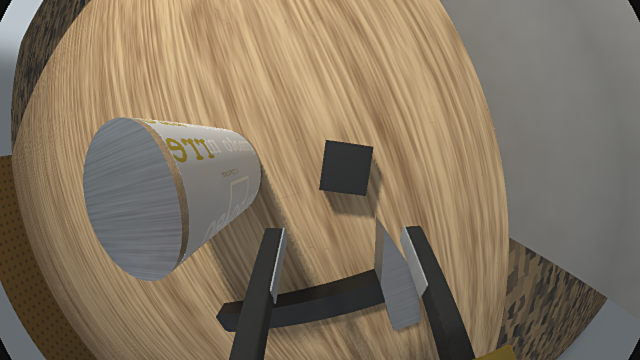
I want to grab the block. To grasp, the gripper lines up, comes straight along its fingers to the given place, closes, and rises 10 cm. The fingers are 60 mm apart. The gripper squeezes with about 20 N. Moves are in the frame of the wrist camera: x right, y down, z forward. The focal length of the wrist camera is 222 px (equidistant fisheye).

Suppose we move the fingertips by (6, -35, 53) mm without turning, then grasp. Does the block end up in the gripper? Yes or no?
Yes

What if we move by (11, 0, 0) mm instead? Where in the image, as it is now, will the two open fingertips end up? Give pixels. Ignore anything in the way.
(306, 235) and (419, 231)

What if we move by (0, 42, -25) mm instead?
(282, 332) and (409, 327)
